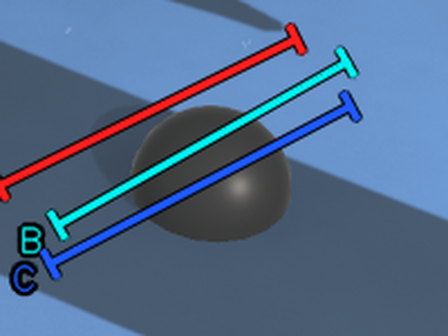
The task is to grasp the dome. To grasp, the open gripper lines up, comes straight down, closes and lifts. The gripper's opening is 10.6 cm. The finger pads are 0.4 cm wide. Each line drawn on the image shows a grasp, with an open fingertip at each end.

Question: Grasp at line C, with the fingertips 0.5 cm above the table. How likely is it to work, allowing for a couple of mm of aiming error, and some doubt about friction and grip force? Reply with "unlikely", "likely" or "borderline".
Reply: likely
